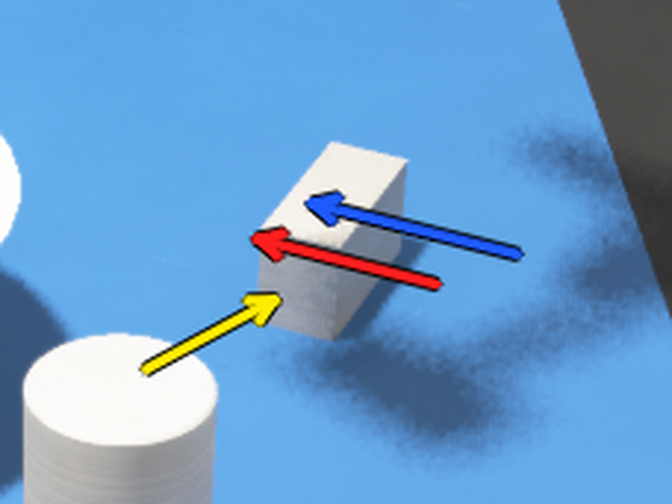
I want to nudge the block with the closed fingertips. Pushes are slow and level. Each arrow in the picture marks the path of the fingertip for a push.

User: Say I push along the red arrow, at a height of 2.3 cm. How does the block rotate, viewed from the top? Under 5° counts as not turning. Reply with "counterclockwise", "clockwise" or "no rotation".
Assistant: clockwise
